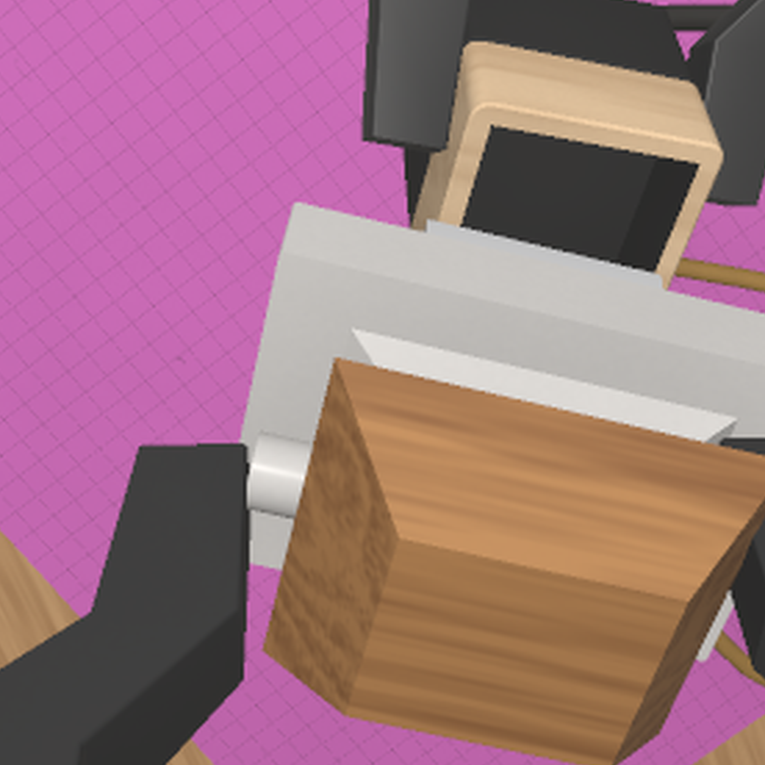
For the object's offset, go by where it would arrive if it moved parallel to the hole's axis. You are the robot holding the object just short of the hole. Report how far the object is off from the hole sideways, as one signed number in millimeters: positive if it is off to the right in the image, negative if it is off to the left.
-8 mm
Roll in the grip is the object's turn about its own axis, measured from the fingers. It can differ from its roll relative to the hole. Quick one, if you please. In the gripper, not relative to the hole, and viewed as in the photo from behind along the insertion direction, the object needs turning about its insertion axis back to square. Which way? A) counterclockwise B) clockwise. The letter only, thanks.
A
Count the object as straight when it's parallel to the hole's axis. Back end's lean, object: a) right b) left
b
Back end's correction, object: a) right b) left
a
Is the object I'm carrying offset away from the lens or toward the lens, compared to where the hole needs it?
It's offset toward the lens.
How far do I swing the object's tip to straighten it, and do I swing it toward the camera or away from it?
7°, toward the camera
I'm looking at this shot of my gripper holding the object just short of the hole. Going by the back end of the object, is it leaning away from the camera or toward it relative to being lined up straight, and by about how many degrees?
Toward the camera, 7°
